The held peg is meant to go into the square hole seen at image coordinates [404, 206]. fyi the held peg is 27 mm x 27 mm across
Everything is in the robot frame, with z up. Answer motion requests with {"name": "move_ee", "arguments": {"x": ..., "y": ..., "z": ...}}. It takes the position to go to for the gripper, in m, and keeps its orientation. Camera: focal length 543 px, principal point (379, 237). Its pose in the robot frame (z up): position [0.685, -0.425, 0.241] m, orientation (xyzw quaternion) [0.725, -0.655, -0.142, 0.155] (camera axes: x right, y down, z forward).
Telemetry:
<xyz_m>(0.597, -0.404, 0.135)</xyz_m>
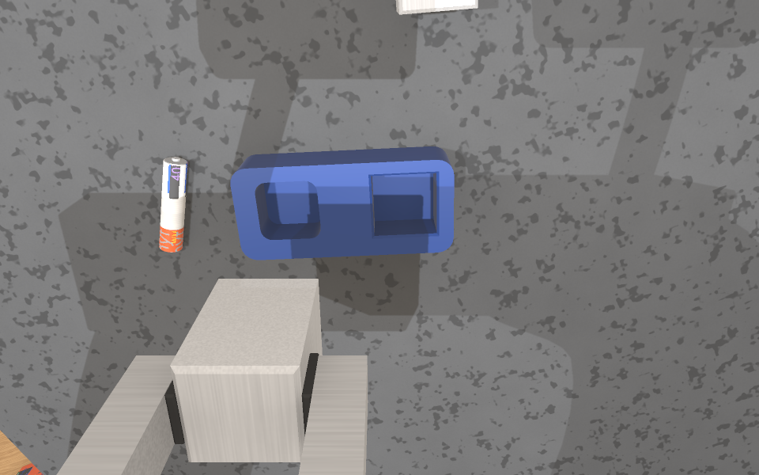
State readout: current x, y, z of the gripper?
(0.597, -0.404, 0.135)

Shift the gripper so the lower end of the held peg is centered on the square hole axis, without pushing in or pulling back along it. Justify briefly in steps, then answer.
Now at (0.597, -0.404, 0.135)
Move by (0.004, -0.041, 0.000)
x: 0.597 + 0.004 = 0.601
y: -0.404 - 0.041 = -0.445
z: 0.135 + 0.000 = 0.135
Final answer: {"name": "move_ee", "arguments": {"x": 0.601, "y": -0.445, "z": 0.135}}
